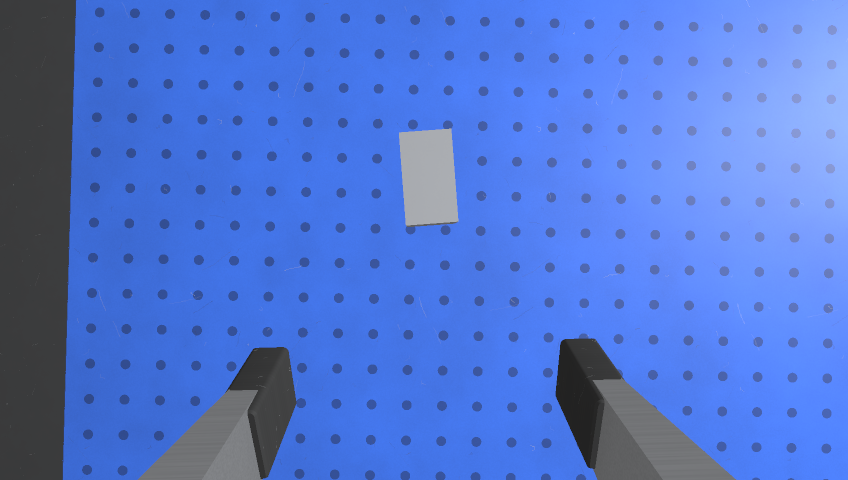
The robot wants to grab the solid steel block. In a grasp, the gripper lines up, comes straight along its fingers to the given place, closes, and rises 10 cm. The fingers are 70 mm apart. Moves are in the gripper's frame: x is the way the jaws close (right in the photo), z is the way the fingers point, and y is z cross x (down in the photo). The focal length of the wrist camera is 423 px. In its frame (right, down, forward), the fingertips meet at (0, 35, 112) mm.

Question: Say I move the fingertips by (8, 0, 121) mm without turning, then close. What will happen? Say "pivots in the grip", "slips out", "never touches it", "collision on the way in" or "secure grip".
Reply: secure grip

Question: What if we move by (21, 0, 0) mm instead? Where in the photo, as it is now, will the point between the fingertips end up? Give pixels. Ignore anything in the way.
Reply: (502, 370)

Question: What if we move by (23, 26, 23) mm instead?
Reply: (495, 393)
